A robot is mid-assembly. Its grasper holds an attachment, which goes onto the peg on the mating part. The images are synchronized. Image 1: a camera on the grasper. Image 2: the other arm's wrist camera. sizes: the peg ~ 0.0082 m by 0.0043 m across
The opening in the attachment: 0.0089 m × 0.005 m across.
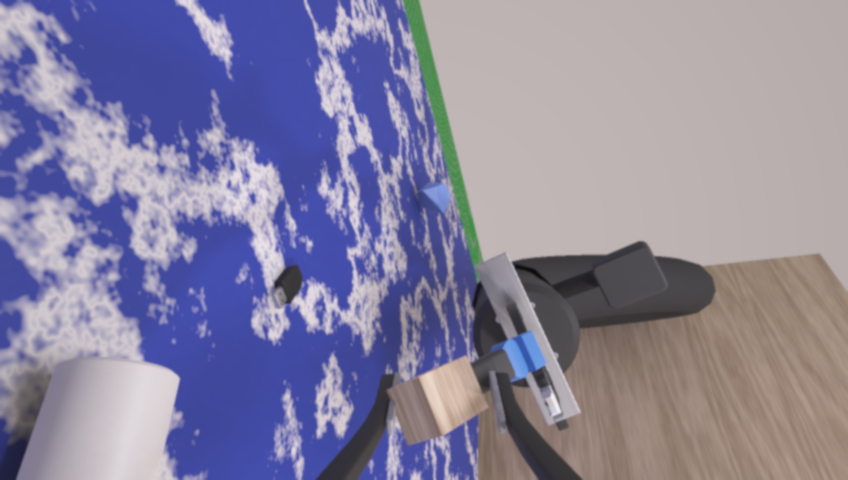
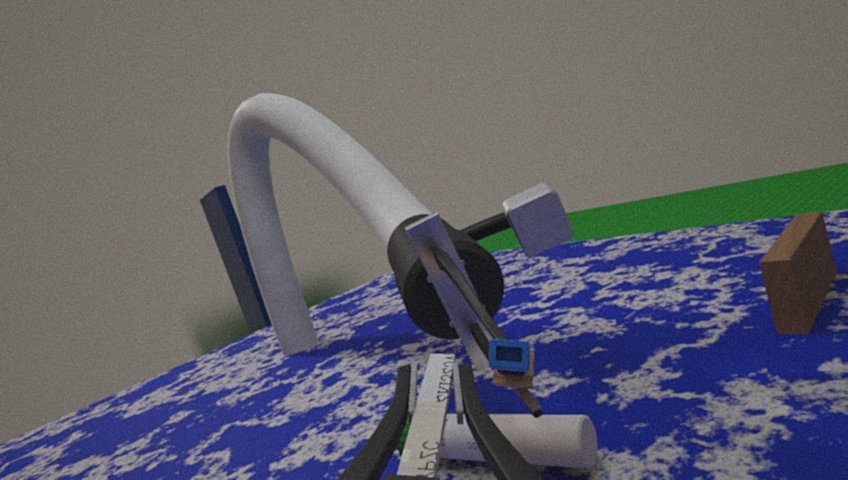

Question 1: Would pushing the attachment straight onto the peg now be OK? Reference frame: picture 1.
No. Tilt the attachment's rear end 31° to the right and 9° toward the top of the picture, pivoting on its leading end. Move the attachment 8 mm to the right and 21 mm toward the bottom of the picture. Then slide it straight on.
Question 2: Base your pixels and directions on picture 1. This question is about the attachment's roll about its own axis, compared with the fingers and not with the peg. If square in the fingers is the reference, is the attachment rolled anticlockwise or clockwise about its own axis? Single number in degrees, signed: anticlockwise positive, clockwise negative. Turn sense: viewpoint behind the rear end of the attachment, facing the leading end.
28
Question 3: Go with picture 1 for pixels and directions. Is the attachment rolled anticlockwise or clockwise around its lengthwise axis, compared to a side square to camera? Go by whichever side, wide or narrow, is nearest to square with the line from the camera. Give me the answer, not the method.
Clockwise
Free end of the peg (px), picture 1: (551, 405)
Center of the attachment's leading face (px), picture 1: (529, 350)
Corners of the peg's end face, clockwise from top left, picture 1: (545, 398), (550, 396), (557, 411), (552, 413)
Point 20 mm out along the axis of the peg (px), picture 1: (556, 419)
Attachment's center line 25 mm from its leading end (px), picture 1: (493, 369)
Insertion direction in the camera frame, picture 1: [0.17, 0.07, 0.98]
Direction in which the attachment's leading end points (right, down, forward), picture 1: [0.66, -0.10, 0.75]
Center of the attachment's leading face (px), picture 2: (508, 353)
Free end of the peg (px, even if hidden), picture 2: (443, 358)
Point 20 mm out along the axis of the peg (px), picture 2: (448, 334)
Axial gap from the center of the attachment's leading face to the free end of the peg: 3 mm
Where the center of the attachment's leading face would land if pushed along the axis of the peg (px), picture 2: (509, 358)
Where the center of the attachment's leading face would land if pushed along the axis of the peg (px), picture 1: (529, 349)
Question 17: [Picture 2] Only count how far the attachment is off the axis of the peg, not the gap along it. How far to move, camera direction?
3 mm away from the camera.
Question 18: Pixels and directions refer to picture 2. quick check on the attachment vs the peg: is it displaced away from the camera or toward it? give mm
toward the camera, 3 mm
